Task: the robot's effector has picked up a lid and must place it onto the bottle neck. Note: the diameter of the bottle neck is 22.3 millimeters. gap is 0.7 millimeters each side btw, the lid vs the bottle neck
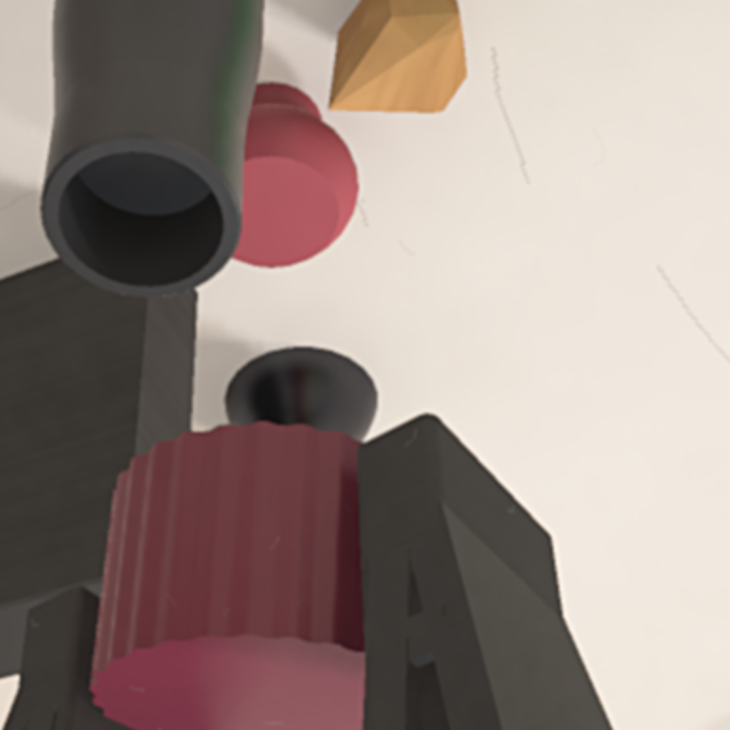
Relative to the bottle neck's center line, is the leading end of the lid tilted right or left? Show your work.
Leading end at (276, 512)
10 mm back along its center line: (270, 615)
If it were straight, that would be at (276, 605)
The difference has a component of 4.5 px left
At about 11.84 px/mm, that's 4.5 / 11.84 = 0.4 mm
Its tail end leans asin(0.4 / 10) = 2° that way, so its leading end points right
Answer: Right

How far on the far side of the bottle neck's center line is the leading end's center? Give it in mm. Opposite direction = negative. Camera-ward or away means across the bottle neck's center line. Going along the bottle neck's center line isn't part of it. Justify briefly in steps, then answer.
Leading end at (276, 512), bottle neck at (141, 222)
Gap along the axis ≈ 45.7 mm
Pushed straight on, it lands at (277, 182)
Its miss has a component of 49.2 px to the near side
Scale that way ≈ 7.59 px/mm
Offset = 49.2 / 7.59 = 6.5 mm
Answer: -6.5

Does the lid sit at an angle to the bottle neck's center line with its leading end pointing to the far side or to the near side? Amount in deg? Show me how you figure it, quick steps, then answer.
If it were straight, the lid would be seen about 51° from end-on
It's seen about 61° from end-on
Its tail end leans 61 - 51 = 10° to the far side, so its leading end points to the near side
Answer: Near side, 10°

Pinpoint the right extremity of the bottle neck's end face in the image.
(237, 229)

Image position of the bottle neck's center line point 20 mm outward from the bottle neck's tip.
(129, 350)

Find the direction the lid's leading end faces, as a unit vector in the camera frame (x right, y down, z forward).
[0.05, -0.91, 0.41]
